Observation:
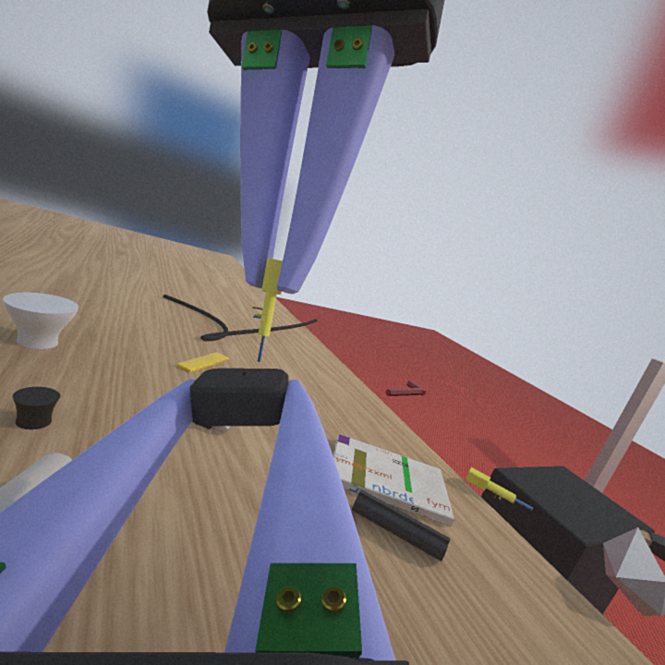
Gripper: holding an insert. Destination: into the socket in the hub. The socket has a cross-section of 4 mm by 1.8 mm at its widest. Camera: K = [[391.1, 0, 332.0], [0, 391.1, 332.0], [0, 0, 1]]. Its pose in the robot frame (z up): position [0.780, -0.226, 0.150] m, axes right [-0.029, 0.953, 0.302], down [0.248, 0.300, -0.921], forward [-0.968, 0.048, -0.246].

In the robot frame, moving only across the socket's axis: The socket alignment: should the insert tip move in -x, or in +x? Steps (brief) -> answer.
Move right ≈ -7.0 mm, along [-0.24, 0.93, 0.29]
Move away from the camera ≈ -13.8 mm, along [-0.97, -0.23, -0.07]
x: -7.0 × -0.24 + -13.8 × -0.97 = 15.1 mm
Answer: +x
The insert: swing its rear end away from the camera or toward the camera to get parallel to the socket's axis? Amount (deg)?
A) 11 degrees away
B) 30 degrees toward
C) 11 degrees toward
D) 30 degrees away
C
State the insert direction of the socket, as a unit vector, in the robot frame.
[0.00, 0.30, -0.95]
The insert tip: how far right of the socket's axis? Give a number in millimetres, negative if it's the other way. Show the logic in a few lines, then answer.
Tip at (258, 361), socket at (243, 373)
Gap along the axis ≈ 0.6 mm
Pushed straight in, it lands at (258, 362)
Its miss has a component of 16.0 px right
Scale that way ≈ 2.28 px/mm
Offset = 16.0 / 2.28 = 7.0 mm
Answer: 7.0
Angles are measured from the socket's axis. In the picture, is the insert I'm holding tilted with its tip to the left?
Yes
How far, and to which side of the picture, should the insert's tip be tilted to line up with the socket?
13° to the right
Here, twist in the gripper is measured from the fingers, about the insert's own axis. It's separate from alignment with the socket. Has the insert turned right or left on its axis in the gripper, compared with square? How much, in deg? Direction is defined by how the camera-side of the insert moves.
Can't tell exactly from this view: probably between 6 degrees right and 67 degrees right. A closer look or another angle would help.
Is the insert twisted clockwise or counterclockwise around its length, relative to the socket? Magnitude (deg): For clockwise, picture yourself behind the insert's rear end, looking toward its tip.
Hard to tell from this view: somewhere between 10 degrees clockwise and 51 degrees counterclockwise. I'd look again from closer, or from another side.
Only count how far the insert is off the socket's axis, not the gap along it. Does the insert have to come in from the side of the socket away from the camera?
Yes
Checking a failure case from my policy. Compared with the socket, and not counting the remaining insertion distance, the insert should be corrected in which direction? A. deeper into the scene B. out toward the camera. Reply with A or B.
B
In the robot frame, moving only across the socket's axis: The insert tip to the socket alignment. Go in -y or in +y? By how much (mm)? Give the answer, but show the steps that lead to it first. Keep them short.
Move right ≈ -7.0 mm, along [-0.24, 0.93, 0.29]
Move away from the camera ≈ -13.8 mm, along [-0.97, -0.23, -0.07]
y: -7.0 × 0.93 + -13.8 × -0.23 = -3.3 mm
Answer: -y, 3.3 mm
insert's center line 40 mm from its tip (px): (274, 277)
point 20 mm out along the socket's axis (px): (240, 328)
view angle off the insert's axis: 83 degrees
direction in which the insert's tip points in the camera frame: [-0.18, 0.98, 0.02]
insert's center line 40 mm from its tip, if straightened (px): (255, 275)
